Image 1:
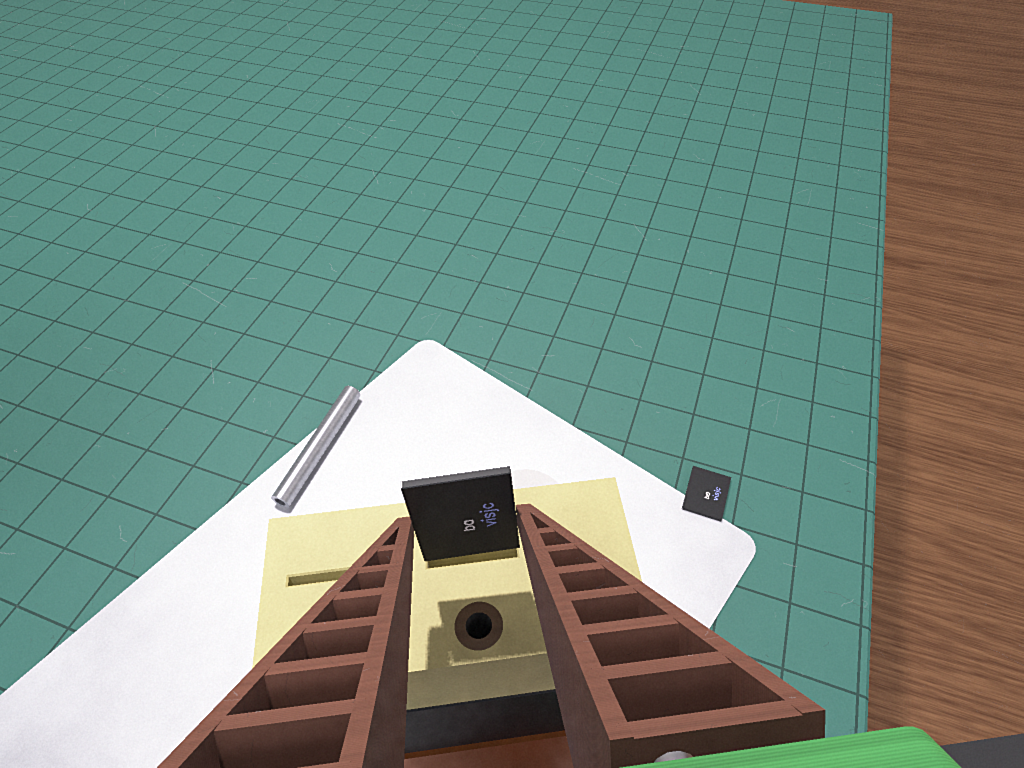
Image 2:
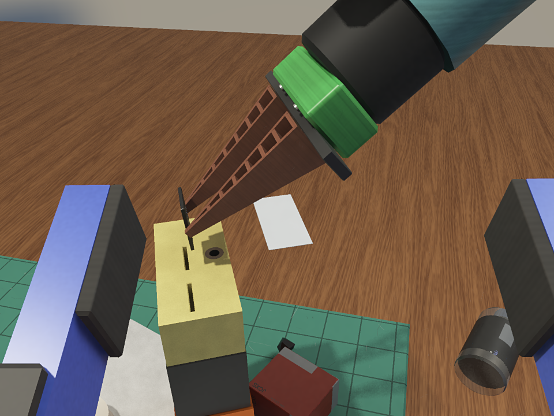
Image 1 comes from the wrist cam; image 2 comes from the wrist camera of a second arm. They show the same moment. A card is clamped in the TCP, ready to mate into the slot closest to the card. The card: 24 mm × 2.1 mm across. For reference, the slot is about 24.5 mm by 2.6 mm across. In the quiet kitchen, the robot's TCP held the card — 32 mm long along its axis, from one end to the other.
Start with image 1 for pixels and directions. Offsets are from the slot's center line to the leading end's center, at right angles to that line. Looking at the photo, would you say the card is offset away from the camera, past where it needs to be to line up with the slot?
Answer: No
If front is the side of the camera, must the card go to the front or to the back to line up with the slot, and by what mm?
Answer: To the back, 5 mm.
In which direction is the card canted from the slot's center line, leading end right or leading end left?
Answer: Right
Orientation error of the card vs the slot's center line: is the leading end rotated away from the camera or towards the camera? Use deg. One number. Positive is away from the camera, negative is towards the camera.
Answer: -5
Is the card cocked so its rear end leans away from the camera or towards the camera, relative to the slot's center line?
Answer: Away
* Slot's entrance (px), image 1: [472, 557]
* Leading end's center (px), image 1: [472, 551]
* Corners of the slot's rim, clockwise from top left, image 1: [427, 558], [516, 547], [517, 556], [427, 567]
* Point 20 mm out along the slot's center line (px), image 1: [467, 523]
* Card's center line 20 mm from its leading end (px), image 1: [462, 507]
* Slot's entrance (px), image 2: [185, 257]
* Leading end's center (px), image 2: [191, 238]
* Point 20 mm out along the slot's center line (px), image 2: [182, 232]
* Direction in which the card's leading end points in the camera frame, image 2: [0.09, 0.80, 0.59]
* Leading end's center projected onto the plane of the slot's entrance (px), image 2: [193, 255]
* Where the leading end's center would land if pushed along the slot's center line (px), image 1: [475, 574]
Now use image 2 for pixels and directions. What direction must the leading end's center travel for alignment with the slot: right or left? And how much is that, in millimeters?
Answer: 5 mm left
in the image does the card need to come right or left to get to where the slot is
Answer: left
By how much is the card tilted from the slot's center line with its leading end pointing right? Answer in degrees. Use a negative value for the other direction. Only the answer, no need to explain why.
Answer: 5
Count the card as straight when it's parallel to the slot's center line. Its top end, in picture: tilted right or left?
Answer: left
